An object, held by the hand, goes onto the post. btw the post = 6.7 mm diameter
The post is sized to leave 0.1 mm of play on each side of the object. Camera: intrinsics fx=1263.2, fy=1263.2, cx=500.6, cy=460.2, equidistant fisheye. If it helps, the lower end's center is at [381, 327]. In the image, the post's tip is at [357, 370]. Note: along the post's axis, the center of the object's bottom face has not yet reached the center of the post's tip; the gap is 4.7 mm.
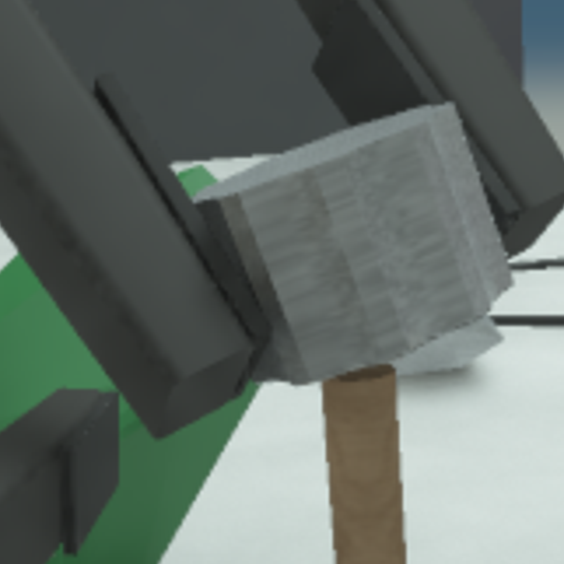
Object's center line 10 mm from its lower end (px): [340, 217]
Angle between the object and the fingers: 28.3°
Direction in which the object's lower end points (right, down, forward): [0.31, 0.88, 0.35]
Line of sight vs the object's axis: 76.9°
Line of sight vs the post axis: 75.0°
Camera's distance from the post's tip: 11.2 cm
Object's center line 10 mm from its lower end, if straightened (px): [375, 210]
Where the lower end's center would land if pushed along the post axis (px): [384, 381]
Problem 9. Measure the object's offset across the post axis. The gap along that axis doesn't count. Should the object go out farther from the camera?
Yes
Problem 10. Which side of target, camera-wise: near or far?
Near.
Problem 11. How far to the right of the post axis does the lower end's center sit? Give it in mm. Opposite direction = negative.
+2
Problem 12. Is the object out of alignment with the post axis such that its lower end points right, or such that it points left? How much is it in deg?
16.9° right
